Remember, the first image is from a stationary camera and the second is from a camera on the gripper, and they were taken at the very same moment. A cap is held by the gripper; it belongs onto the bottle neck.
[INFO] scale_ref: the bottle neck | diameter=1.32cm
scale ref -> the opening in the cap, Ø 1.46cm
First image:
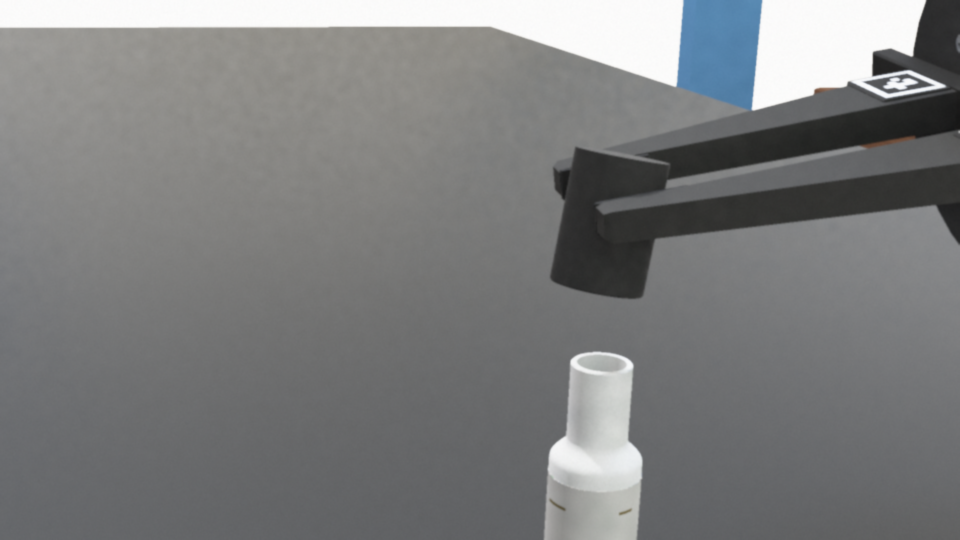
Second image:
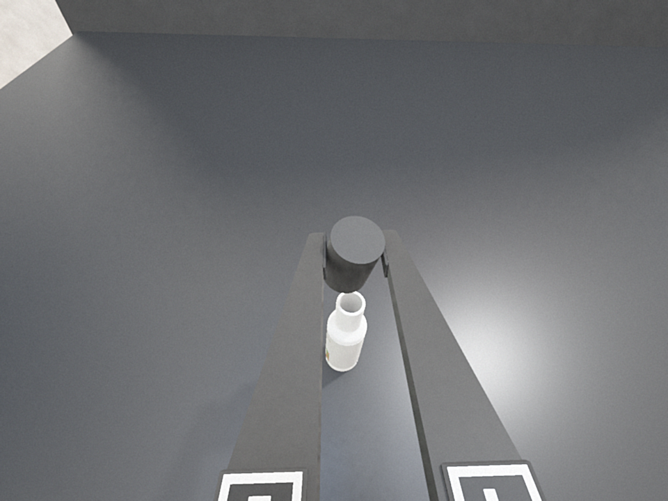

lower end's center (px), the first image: (596, 287)
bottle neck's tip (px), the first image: (602, 362)
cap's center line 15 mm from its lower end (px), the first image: (610, 215)
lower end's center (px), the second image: (344, 272)
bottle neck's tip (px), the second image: (350, 302)
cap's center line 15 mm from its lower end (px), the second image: (351, 255)
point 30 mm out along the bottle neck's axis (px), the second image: (357, 263)
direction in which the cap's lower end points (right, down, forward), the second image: [-0.15, 0.50, 0.85]
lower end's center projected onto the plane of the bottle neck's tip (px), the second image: (341, 294)
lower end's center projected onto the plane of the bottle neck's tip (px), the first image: (590, 370)

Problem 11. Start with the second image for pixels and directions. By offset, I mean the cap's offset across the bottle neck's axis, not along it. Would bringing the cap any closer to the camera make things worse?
No

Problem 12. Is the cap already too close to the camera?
No

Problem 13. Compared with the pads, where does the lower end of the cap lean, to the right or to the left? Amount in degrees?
10° left

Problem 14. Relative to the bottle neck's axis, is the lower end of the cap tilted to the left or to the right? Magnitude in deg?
7° left

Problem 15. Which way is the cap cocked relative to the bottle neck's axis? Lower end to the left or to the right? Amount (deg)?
7° left

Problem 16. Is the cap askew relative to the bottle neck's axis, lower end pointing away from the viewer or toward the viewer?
away

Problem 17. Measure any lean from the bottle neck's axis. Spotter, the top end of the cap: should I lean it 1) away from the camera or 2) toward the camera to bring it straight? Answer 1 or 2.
1
